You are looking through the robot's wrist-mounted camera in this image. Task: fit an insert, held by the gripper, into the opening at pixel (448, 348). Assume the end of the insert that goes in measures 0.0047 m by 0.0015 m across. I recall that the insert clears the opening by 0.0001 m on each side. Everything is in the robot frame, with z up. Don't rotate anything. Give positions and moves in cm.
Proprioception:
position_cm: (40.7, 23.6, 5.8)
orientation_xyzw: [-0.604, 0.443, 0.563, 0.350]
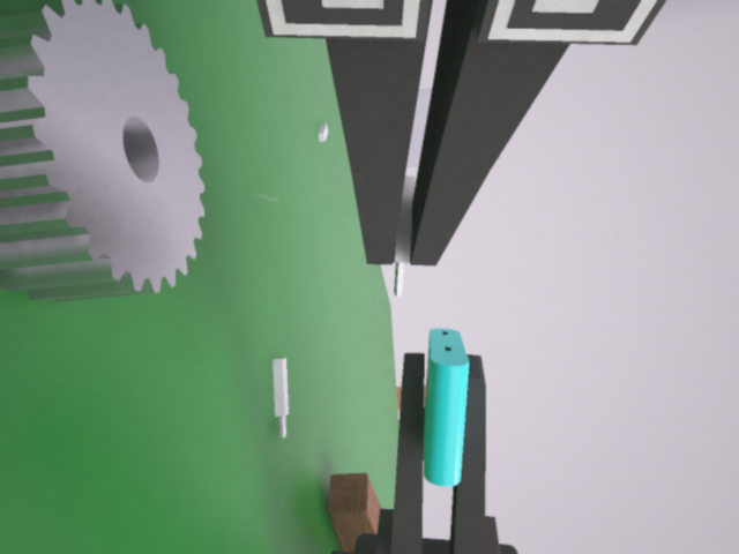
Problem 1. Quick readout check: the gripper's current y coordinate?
23.6
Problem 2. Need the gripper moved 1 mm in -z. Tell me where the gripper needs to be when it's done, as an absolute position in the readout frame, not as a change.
(40.7, 23.6, 5.7)
